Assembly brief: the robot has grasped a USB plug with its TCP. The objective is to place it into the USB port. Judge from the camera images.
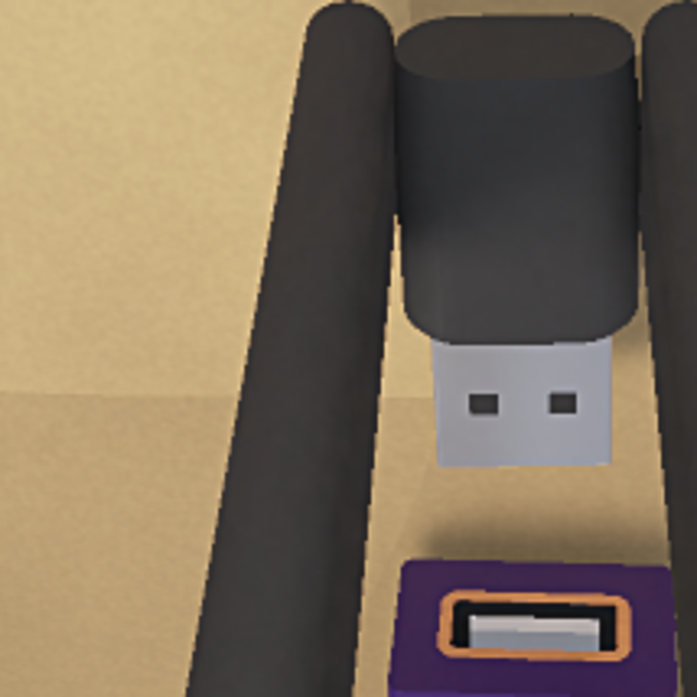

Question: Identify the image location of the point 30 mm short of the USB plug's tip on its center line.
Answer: [515, 75]
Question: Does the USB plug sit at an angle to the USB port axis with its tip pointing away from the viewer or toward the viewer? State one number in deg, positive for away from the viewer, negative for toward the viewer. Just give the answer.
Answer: 0
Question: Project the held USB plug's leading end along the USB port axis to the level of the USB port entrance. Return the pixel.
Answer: [524, 625]
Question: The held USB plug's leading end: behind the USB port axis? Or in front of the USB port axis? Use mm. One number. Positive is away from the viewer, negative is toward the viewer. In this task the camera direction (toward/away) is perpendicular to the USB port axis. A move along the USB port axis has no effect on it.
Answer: 0.1
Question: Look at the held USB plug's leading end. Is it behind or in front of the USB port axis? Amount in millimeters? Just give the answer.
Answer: behind, 0.1 mm
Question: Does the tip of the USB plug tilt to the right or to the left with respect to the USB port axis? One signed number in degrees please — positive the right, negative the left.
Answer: 1
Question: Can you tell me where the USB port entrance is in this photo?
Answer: [534, 625]
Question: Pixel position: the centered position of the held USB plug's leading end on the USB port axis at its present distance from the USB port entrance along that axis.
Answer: [535, 447]
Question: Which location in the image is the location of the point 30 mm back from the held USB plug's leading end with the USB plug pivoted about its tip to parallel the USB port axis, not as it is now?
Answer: [525, 75]
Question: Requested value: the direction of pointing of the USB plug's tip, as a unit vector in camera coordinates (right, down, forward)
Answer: [0.02, 0.86, 0.51]
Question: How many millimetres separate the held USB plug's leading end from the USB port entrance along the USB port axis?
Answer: 17.2 mm
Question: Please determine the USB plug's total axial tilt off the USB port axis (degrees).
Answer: 1 deg
